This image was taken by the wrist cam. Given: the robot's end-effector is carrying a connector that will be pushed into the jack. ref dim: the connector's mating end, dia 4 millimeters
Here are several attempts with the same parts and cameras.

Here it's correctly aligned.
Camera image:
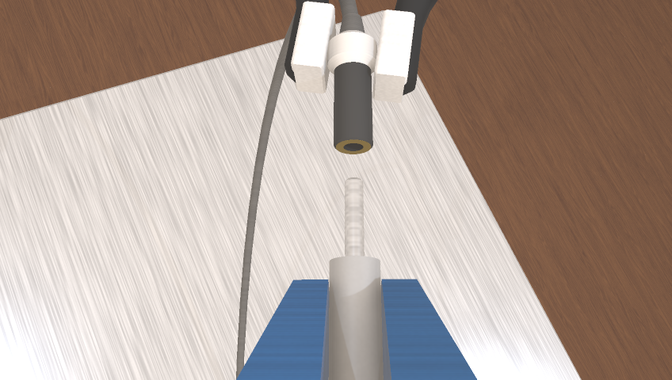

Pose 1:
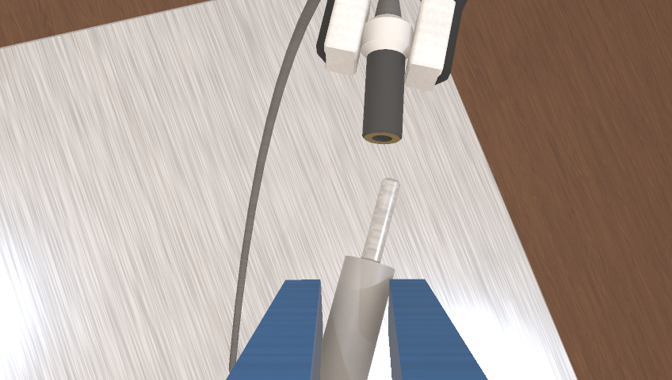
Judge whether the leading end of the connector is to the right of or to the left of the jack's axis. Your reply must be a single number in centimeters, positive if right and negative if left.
0.25
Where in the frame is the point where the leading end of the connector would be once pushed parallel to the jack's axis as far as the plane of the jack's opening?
(393, 135)
